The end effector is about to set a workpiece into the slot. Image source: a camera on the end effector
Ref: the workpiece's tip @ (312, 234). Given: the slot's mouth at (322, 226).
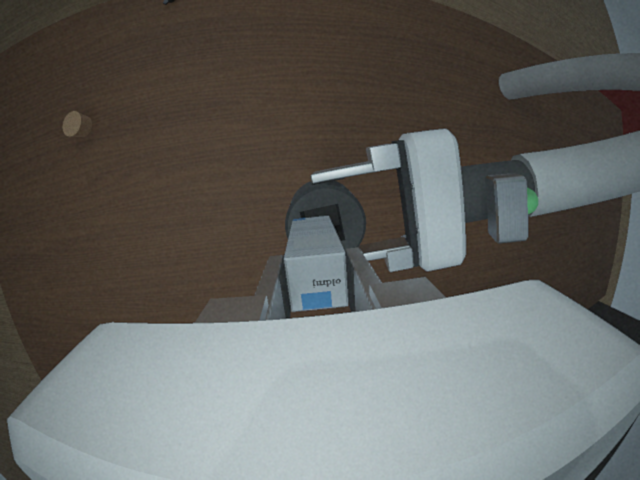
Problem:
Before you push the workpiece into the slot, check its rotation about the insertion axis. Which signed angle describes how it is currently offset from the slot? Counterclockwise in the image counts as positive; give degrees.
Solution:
-7°
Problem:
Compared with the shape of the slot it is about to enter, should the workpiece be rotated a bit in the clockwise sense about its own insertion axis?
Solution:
No
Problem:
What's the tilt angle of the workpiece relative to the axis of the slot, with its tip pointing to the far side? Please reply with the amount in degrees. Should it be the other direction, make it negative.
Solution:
3
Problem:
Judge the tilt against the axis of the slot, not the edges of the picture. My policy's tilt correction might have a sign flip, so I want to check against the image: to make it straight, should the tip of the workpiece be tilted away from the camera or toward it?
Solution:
The tip should be tilted toward the camera.
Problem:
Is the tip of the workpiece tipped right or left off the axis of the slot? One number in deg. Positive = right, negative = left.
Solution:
-1
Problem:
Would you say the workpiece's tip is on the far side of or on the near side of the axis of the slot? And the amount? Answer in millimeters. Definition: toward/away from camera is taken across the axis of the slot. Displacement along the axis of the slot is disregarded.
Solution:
4 mm to the far side
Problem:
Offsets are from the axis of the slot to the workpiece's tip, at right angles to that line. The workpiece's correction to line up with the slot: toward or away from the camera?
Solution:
Toward
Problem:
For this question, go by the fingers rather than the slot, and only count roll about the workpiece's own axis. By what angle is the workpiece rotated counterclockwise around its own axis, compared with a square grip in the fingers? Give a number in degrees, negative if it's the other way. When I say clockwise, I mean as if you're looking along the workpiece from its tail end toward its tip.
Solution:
0
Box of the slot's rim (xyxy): [299, 203, 345, 248]
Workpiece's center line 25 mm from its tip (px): (313, 244)
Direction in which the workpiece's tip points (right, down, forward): [-0.05, -0.26, 0.96]
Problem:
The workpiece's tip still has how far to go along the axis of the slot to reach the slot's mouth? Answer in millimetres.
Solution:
Unclear from this far: about 2 to 23 mm. A closer look would settle it.
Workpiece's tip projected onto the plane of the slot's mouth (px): (312, 232)
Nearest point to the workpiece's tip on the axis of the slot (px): (323, 228)
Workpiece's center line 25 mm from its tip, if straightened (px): (312, 246)
